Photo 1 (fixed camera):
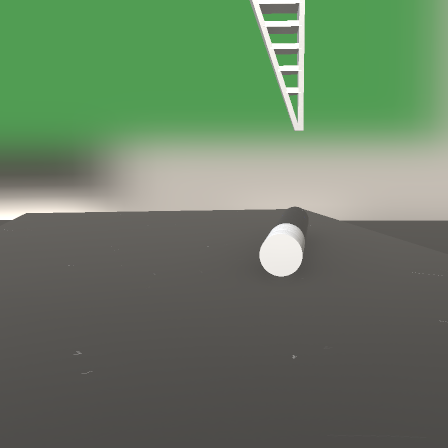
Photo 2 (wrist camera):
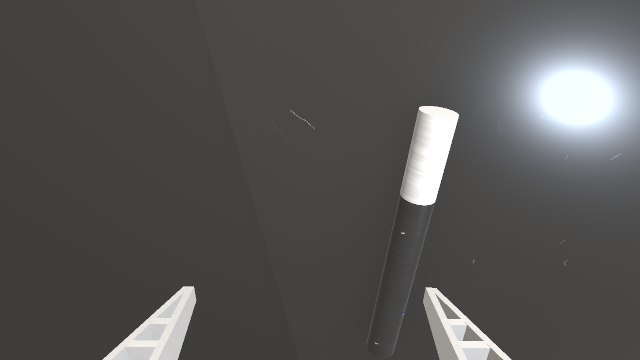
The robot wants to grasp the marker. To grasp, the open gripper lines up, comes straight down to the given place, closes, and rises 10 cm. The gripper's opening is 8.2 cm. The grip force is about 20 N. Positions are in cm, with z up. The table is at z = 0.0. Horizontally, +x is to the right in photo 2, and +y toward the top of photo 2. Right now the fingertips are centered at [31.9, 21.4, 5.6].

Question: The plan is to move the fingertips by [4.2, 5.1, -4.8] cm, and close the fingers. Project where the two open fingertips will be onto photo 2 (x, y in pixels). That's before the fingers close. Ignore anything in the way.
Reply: [313, 114] and [510, 117]

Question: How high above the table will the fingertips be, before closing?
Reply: 0.8 cm

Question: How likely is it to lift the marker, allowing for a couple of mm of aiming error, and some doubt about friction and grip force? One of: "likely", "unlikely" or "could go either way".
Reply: likely

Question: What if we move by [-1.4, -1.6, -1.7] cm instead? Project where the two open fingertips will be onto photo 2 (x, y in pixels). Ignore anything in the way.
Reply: [177, 293] and [375, 294]

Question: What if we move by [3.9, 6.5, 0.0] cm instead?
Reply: [299, 117] and [588, 121]

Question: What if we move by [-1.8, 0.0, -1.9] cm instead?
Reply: [164, 259] and [368, 260]
